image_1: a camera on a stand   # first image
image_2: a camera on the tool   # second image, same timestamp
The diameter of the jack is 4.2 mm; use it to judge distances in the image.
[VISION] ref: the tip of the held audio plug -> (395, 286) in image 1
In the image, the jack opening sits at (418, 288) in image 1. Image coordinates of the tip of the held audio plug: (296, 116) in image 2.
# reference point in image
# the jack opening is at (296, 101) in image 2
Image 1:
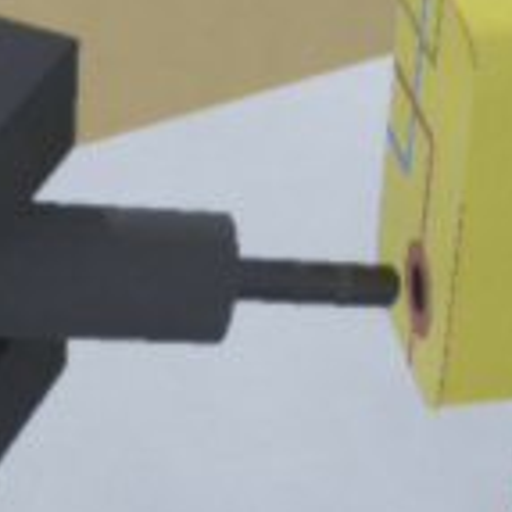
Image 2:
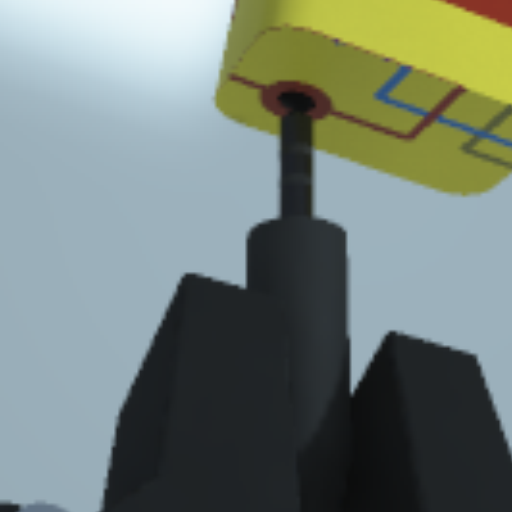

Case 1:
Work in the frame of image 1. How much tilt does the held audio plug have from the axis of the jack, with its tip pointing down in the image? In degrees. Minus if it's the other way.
8
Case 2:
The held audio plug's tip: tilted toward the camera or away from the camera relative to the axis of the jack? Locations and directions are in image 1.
Away
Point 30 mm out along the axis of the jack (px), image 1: (30, 324)
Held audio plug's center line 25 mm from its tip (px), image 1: (78, 271)
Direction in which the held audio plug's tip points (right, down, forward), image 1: [0.92, 0.12, 0.37]
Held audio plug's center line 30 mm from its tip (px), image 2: (297, 390)
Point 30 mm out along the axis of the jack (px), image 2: (251, 365)
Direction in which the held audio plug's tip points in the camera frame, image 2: [-0.03, -0.89, 0.46]
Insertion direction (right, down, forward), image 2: [0.12, -0.86, 0.50]
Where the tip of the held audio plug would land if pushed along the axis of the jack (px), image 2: (299, 101)
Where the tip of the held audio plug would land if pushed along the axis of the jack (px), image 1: (418, 284)
